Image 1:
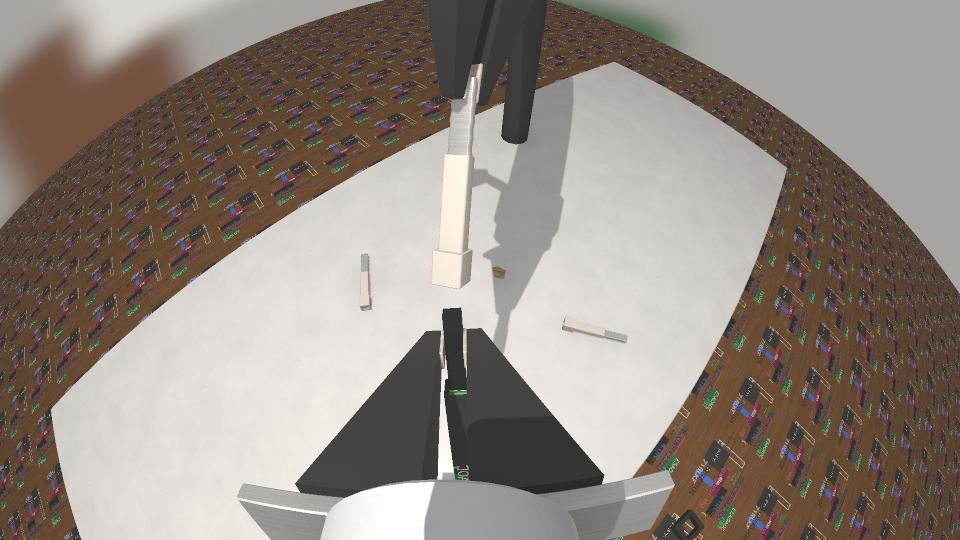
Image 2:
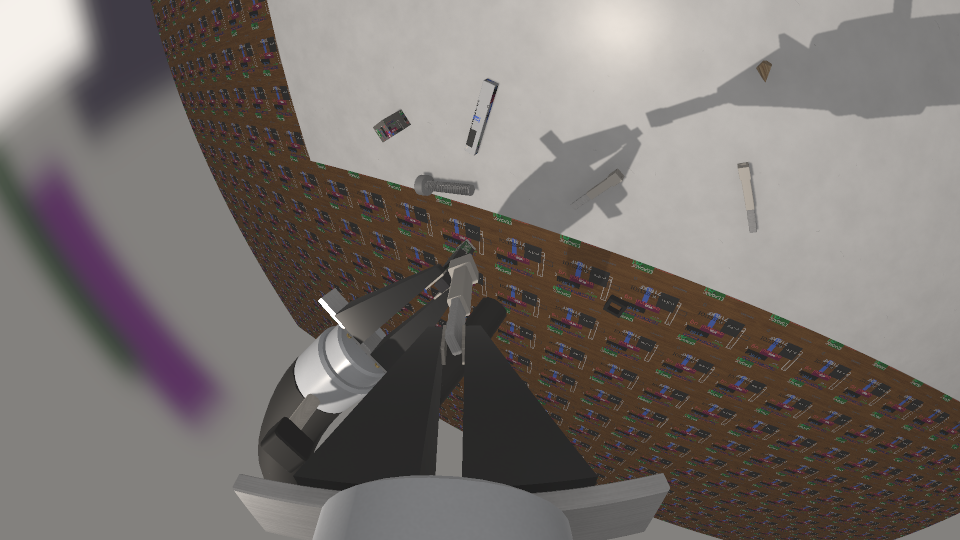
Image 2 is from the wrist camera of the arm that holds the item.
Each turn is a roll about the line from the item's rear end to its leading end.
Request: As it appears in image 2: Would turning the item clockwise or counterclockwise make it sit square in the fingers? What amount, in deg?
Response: 19° clockwise

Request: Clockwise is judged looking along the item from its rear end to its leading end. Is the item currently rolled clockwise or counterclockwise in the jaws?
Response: Counterclockwise

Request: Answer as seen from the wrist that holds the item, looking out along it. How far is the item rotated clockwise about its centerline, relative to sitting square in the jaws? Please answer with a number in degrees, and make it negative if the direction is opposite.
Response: -19

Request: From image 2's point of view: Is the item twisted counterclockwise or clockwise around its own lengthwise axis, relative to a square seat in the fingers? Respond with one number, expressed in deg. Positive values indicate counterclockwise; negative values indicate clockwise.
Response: 19
